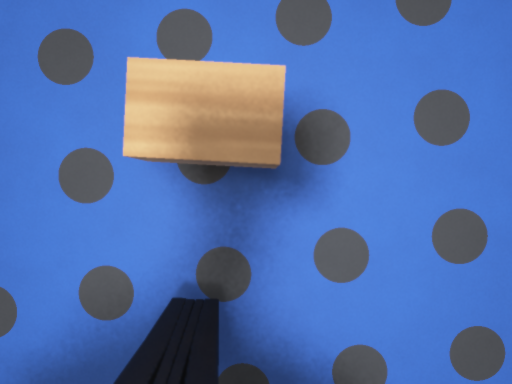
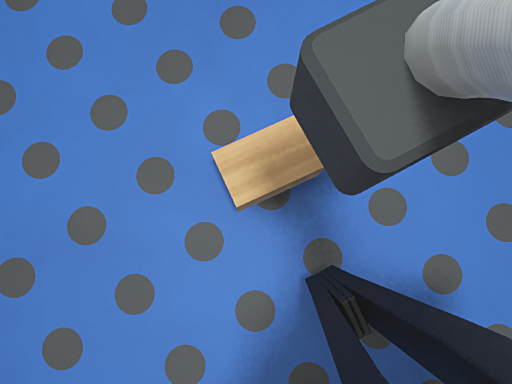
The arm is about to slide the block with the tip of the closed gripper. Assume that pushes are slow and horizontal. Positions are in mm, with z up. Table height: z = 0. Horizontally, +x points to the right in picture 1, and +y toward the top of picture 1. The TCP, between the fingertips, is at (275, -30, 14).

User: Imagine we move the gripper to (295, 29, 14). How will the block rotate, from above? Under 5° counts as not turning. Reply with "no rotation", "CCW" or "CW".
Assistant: CCW
